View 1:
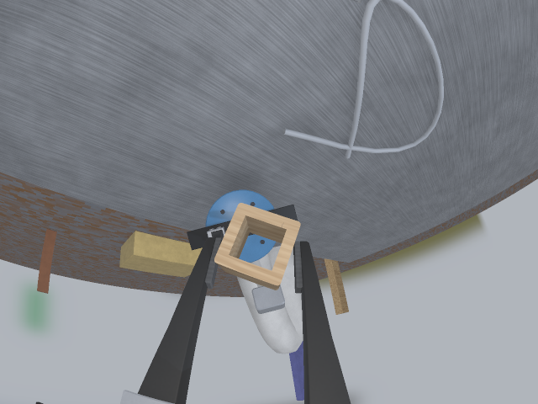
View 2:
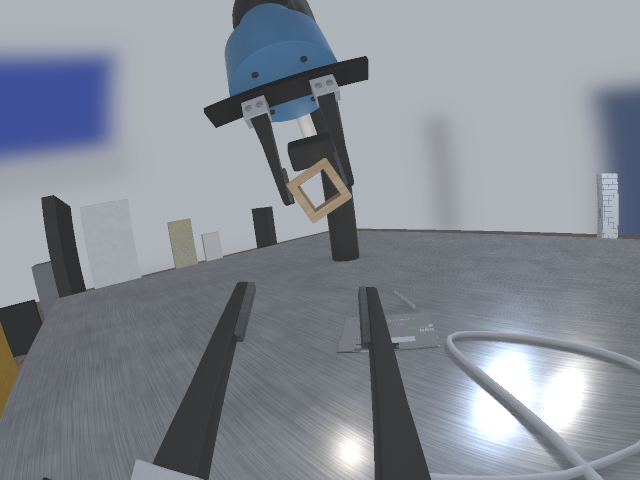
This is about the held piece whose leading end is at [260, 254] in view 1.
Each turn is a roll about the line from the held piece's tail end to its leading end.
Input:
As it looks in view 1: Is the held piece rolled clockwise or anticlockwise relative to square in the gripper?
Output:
clockwise

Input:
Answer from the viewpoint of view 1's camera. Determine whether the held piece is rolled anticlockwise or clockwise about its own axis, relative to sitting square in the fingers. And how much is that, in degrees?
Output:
clockwise, 18°

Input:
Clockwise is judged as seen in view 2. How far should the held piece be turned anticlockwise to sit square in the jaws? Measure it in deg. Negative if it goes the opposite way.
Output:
-18

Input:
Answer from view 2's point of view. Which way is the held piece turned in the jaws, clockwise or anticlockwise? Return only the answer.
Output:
anticlockwise
